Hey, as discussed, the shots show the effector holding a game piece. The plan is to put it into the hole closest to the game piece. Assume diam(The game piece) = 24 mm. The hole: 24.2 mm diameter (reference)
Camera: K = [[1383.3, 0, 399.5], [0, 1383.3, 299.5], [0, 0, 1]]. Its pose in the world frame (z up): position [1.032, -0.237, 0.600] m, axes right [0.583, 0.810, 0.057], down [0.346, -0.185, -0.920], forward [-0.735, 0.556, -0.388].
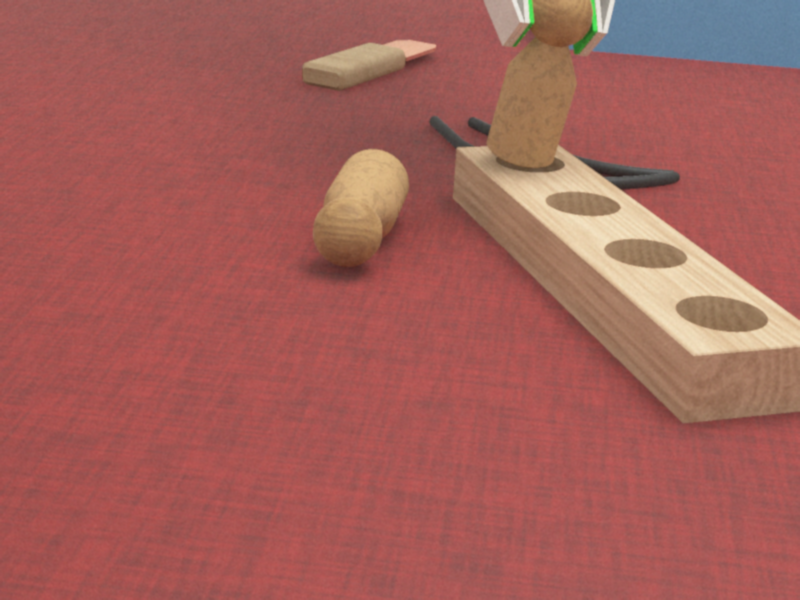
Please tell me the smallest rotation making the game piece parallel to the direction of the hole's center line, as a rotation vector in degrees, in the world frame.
[2, -12, 0]
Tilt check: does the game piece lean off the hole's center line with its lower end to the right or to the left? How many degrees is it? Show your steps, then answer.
Lower end at [519, 151]
50 mm back along its center line: [559, 16]
If it were straight, that would be at [533, 7]
The difference has a component of 26.4 px to the right
At about 3.04 px/mm, that's 26.4 / 3.04 = 8.7 mm
Its rear end leans asin(8.7 / 50) = 10° that way, so its lower end points to the left
Answer: 10° left
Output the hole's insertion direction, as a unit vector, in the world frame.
[0.00, 0.00, -1.00]
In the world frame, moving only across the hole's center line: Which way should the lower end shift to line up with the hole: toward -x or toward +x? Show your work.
Move to the right ≈ 3.9 mm, along [0.67, 0.74, 0.00]
Move away from the viewer ≈ 2.2 mm, along [-0.74, 0.67, 0.00]
x: 3.9 × 0.67 + 2.2 × -0.74 = 1.0 mm
Answer: +x
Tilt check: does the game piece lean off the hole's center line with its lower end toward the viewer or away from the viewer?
away
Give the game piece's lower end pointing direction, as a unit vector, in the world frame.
[-0.21, -0.04, -0.98]
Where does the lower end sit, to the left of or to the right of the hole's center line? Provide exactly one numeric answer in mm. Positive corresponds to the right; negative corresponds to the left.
-3.9
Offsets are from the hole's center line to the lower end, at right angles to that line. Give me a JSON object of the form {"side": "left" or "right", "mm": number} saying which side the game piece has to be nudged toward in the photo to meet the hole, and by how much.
{"side": "right", "mm": 3.9}
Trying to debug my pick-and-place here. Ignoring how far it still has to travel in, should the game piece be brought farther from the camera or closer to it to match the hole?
Farther
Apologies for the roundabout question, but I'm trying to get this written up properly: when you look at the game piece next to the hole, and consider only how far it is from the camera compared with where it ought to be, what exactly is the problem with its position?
It's too close to the camera
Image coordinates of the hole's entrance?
[530, 161]
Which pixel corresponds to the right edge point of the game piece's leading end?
[551, 160]
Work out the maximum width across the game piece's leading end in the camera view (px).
66
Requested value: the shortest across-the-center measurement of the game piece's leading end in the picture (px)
27
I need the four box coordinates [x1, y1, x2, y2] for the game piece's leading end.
[487, 136, 551, 167]
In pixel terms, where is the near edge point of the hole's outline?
[529, 172]
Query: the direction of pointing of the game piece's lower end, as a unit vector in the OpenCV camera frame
[-0.21, 0.83, 0.51]
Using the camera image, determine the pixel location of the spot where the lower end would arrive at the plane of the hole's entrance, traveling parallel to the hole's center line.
[518, 162]
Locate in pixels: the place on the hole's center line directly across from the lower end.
[531, 151]
